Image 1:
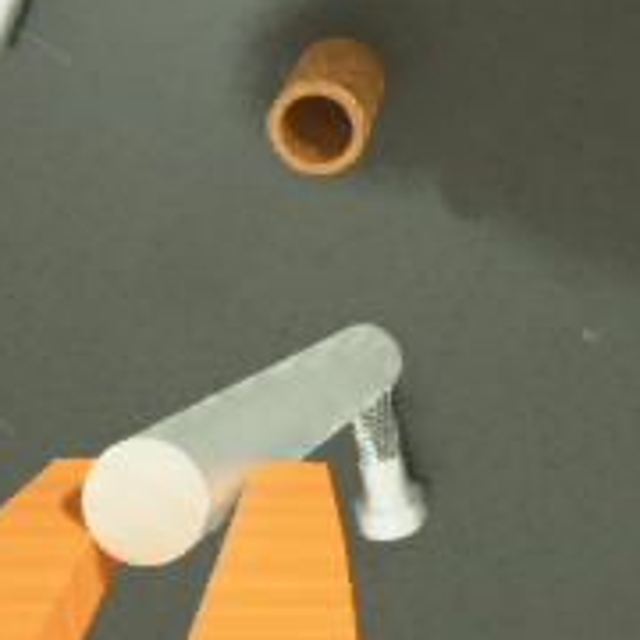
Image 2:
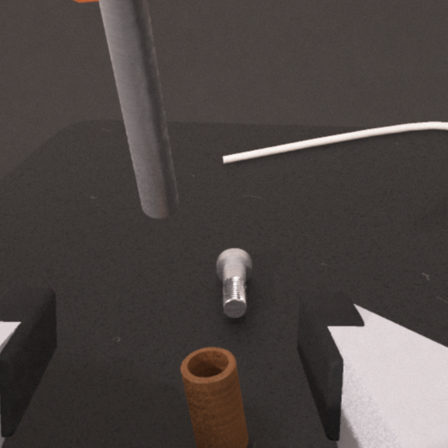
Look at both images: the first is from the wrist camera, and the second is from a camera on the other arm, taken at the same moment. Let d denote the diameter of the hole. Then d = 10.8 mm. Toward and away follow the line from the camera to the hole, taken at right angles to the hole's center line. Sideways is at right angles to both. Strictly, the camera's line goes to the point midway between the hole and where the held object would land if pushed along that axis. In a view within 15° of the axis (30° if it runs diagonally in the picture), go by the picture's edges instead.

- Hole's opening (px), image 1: (316, 129)
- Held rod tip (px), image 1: (364, 361)
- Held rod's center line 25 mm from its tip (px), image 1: (313, 394)
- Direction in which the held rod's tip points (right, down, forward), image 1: [0.06, -0.04, 1.00]
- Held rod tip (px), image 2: (160, 204)
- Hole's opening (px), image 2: (207, 363)
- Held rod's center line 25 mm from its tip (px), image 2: (147, 132)
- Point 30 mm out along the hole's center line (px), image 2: (190, 267)
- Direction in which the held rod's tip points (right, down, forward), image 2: [0.08, 0.62, 0.78]
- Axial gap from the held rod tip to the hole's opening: 36.8 mm
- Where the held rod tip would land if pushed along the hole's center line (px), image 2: (183, 319)
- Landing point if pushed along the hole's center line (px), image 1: (390, 252)
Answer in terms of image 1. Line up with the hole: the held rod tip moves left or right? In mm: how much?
16.3 mm left
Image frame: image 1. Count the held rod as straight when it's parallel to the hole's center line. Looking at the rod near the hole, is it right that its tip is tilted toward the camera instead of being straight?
No
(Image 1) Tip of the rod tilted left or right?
Right
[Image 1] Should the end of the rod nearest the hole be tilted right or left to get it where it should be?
left
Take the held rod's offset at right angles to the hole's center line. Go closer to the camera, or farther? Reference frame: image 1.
Closer.
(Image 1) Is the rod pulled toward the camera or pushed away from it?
pushed
